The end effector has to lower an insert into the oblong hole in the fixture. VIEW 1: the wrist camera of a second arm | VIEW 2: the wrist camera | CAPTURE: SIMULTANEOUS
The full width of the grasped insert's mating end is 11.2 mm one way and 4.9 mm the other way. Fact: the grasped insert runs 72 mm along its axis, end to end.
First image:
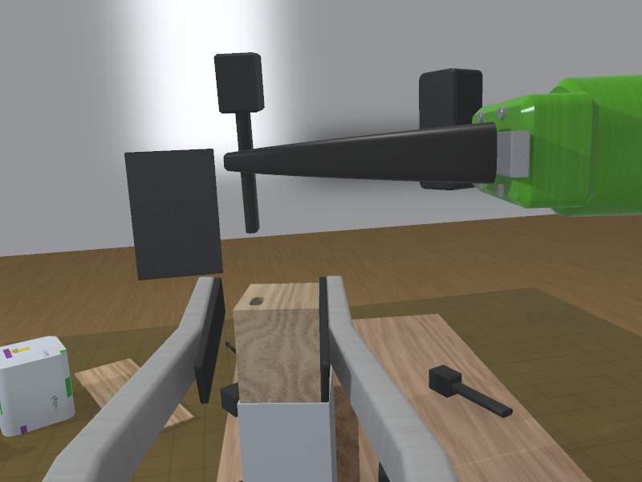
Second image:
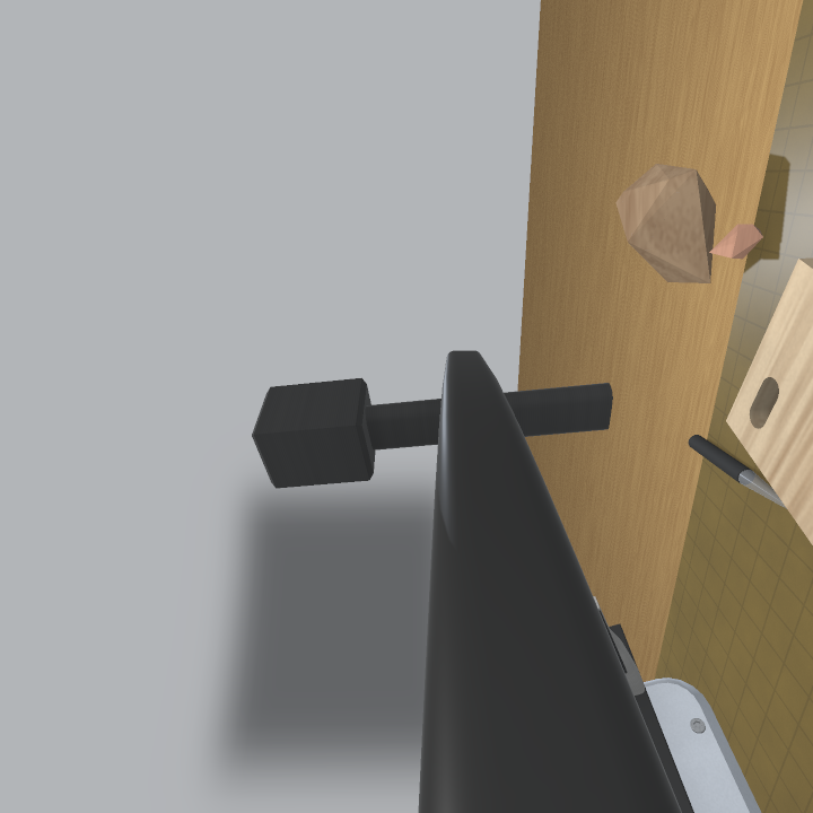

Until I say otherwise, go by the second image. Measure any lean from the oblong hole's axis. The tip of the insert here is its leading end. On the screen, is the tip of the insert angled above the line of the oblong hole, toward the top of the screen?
Yes

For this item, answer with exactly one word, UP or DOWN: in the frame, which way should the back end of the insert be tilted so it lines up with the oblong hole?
UP

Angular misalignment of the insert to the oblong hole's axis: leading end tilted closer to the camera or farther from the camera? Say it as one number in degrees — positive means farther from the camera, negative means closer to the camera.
-4
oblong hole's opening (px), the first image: (257, 301)
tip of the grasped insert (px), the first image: (252, 229)
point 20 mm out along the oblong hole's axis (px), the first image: (254, 257)
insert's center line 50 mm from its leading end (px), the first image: (242, 111)
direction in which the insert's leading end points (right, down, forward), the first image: [0.05, 0.96, 0.29]
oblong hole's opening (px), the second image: (763, 403)
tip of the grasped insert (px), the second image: (607, 406)
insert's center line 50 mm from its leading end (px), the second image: (369, 428)
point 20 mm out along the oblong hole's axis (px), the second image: (666, 405)
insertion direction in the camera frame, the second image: [1.00, -0.02, -0.01]
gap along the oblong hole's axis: 32.2 mm
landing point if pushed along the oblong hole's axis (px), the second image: (764, 403)
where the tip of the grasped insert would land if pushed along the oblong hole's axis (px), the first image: (257, 301)
